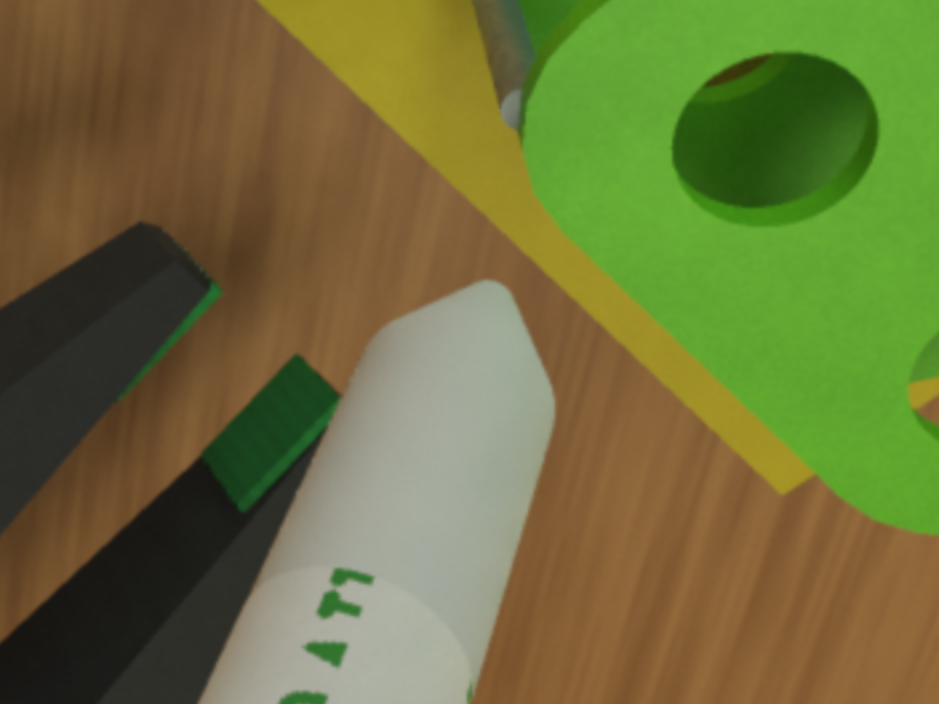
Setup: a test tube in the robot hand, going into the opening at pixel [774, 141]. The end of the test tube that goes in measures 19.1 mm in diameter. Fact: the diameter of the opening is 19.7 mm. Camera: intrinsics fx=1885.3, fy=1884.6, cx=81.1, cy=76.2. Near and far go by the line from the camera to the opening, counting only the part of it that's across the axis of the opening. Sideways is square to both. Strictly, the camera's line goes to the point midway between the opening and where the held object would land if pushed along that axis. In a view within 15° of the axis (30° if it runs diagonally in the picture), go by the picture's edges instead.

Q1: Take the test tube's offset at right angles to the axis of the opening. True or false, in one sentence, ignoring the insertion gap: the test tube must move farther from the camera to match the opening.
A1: False, it must not move farther from the camera.
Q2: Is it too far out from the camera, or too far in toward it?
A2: Too far out from the camera, 7.6 mm.
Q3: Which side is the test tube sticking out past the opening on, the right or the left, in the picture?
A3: left
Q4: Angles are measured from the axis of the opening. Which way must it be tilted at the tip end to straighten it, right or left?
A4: left
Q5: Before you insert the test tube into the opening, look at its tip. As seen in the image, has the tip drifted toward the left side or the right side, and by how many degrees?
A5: The right side, 17 degrees
